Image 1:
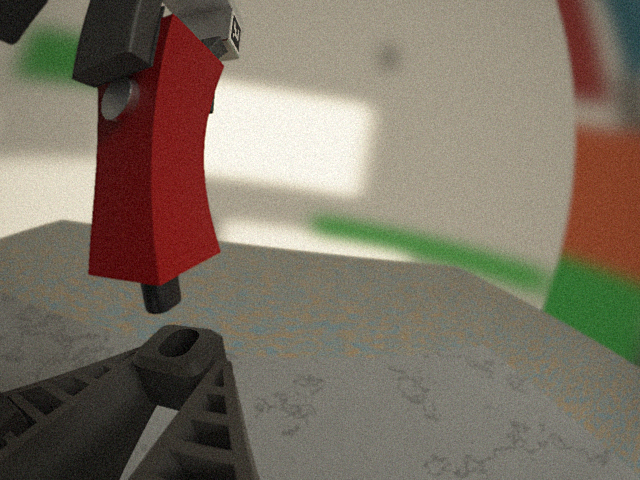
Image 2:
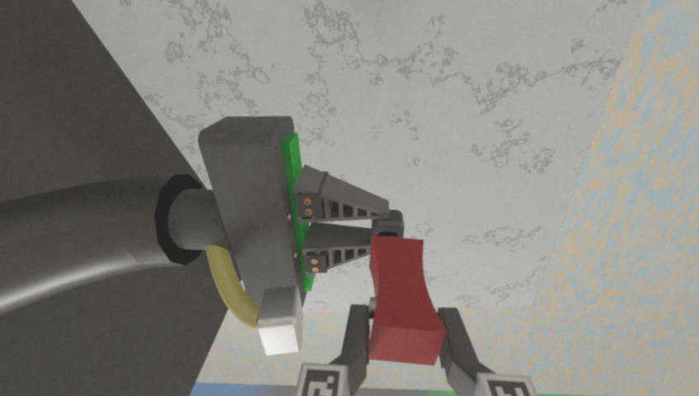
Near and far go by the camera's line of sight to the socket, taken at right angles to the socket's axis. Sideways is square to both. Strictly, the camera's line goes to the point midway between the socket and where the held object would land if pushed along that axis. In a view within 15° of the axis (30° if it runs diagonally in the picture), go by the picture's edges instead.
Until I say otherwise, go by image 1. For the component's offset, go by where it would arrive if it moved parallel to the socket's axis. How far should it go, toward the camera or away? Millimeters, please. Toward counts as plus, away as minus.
+5.5 mm
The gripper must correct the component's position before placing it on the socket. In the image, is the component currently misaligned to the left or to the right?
To the left
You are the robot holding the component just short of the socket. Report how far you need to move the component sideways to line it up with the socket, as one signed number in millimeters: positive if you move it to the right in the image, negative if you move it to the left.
+1.8 mm
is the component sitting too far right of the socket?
no
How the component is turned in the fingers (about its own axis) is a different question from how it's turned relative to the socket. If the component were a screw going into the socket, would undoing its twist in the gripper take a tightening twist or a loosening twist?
It would take a loosening twist of 6 degrees.
